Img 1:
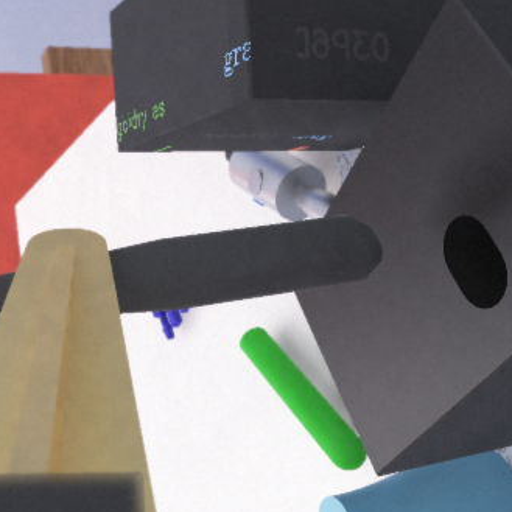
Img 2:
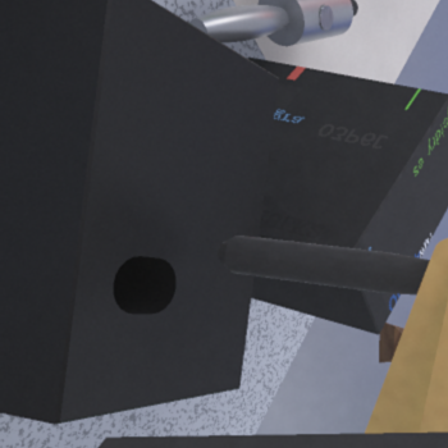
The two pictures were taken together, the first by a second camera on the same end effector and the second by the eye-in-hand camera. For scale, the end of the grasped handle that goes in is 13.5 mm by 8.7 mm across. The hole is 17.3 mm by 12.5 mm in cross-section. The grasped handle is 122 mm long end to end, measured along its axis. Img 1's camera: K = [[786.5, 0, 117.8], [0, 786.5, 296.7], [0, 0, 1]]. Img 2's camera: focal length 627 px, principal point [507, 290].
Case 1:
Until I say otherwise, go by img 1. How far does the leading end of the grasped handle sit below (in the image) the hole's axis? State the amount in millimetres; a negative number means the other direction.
-5.7

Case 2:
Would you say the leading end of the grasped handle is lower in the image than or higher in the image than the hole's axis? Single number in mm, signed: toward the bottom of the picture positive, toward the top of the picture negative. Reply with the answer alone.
-5.7

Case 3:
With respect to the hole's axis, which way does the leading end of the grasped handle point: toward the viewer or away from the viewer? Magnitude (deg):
0°

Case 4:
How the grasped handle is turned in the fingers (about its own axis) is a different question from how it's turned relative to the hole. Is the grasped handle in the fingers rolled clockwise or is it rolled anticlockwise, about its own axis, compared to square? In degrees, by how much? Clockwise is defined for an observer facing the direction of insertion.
Clockwise, 28°

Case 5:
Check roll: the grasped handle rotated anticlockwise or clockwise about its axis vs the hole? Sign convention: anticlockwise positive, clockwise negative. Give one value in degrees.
1

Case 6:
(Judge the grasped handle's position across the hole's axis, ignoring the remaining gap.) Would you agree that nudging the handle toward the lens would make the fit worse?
No

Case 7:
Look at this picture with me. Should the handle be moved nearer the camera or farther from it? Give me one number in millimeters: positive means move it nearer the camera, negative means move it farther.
+14.3 mm
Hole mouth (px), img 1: [473, 261]
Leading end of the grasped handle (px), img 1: [370, 245]
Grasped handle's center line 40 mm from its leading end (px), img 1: [171, 273]
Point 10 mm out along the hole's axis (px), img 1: [424, 269]
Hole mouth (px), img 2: [146, 285]
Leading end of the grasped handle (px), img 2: [229, 253]
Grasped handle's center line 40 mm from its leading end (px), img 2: [388, 272]
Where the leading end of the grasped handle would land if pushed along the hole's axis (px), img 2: [192, 248]
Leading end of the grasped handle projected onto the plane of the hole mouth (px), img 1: [417, 238]

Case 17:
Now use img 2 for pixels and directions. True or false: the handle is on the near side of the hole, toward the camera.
False

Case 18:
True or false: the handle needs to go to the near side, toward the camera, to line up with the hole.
True
